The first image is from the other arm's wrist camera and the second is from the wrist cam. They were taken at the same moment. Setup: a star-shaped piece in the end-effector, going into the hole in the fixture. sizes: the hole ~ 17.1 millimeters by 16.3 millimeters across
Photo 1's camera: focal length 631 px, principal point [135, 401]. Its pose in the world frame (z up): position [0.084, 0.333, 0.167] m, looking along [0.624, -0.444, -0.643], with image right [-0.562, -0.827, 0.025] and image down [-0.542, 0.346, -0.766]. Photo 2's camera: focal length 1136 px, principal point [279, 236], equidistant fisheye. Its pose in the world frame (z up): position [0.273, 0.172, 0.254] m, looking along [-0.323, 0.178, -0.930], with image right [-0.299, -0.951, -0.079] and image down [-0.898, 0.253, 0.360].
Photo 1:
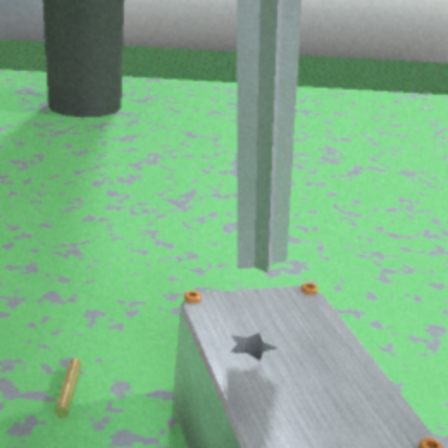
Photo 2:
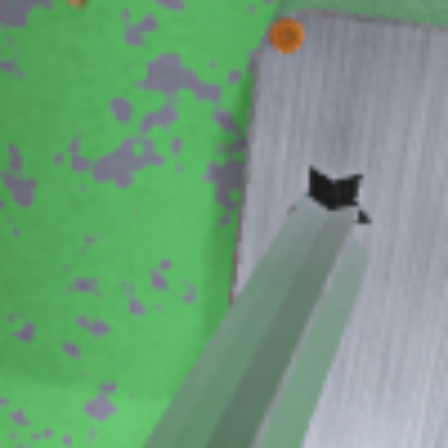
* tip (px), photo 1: [259, 261]
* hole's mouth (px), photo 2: [331, 204]
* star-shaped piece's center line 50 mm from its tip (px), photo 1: [263, 87]
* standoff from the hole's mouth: 28.6 mm
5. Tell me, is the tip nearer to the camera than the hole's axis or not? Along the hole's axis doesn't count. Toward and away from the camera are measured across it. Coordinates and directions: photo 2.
yes
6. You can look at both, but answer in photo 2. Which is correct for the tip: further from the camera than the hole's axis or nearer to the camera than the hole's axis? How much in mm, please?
nearer, 4.5 mm
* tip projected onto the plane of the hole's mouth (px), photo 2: [332, 182]
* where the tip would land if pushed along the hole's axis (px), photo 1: [246, 338]
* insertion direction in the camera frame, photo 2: [0.08, -0.36, 0.93]
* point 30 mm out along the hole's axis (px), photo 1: [265, 264]
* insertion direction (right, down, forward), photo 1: [-0.03, 0.77, 0.64]
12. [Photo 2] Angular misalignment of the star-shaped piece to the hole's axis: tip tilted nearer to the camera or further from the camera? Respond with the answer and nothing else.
further
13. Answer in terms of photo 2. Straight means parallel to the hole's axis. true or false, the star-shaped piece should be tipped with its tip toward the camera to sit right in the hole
true
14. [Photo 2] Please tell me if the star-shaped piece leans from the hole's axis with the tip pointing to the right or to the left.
right
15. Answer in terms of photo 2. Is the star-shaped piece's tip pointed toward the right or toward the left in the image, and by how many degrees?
Toward the right, 7.0°
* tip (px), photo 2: [326, 236]
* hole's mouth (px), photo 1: [251, 345]
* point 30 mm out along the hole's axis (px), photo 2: [324, 264]
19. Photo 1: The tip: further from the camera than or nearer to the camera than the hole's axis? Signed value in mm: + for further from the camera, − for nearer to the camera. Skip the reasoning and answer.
+4.0
